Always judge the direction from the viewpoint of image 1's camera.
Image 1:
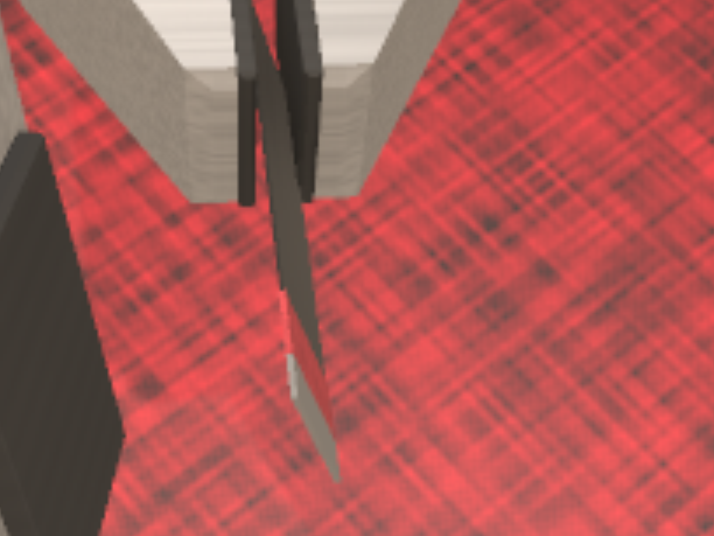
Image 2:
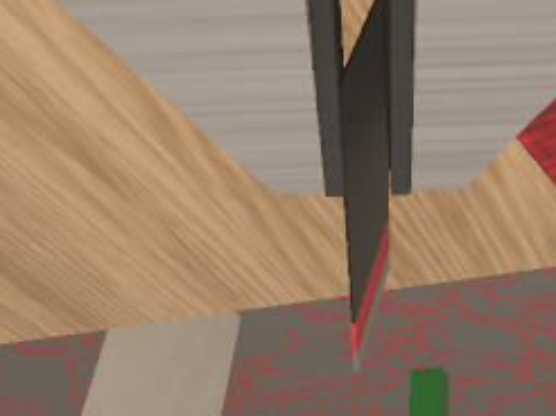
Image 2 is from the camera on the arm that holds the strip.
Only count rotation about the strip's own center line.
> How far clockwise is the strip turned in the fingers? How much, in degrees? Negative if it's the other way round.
-16
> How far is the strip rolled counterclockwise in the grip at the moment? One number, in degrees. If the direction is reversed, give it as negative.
16
